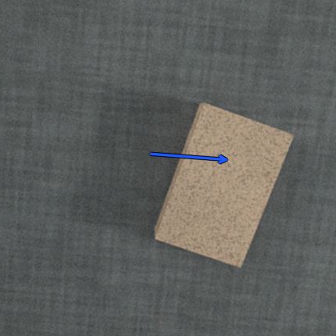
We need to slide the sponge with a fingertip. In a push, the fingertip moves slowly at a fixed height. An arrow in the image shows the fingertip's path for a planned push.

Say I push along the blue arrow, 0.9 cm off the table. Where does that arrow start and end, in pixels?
From (151, 153) to (226, 159)

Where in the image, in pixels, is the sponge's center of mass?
(220, 184)

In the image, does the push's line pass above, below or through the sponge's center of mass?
Above it

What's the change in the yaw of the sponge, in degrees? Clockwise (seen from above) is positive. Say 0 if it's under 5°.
27
